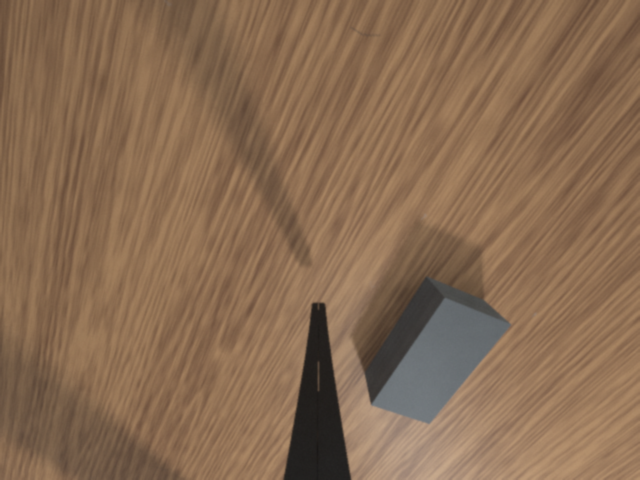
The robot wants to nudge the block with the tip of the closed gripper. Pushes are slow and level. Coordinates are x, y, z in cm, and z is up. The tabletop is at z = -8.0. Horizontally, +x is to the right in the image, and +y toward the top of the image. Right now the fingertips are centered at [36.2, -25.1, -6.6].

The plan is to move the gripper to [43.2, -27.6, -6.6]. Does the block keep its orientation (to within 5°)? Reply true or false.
false

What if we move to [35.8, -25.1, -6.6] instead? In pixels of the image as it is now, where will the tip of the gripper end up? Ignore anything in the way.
[309, 305]

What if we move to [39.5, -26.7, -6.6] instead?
[374, 330]
